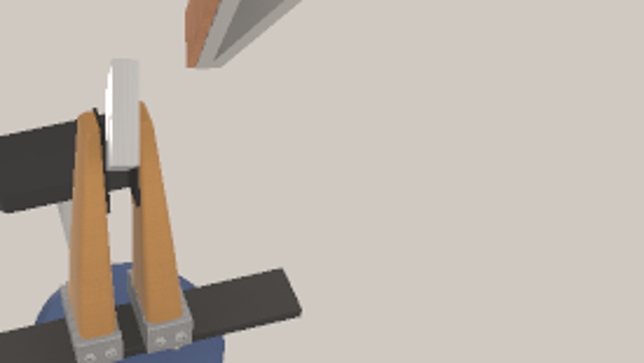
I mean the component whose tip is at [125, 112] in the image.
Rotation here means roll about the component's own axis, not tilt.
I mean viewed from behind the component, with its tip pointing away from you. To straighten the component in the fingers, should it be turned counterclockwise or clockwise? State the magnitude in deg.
12.1° clockwise
